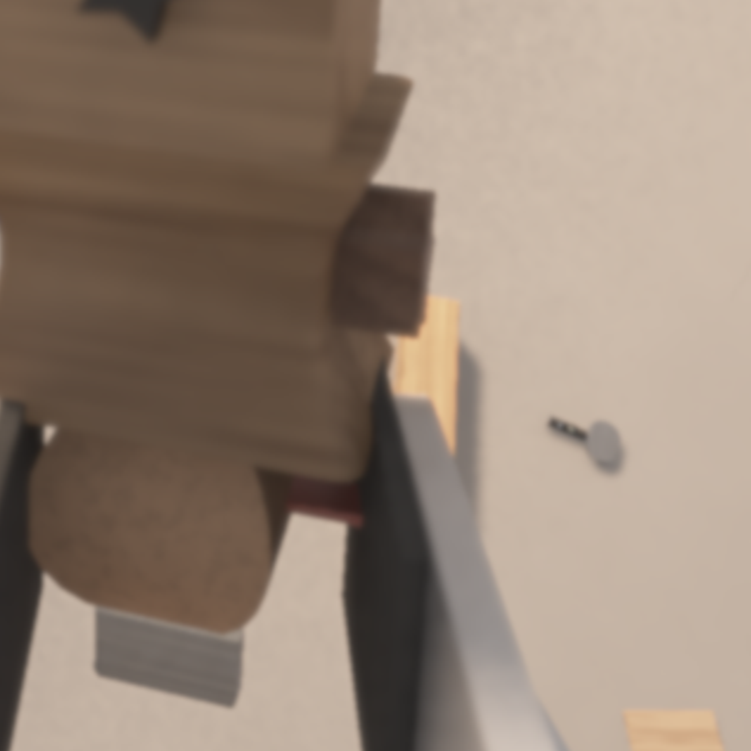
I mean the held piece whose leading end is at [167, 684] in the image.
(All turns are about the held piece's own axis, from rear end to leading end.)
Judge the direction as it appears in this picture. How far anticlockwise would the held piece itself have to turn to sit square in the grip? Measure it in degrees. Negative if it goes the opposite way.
14
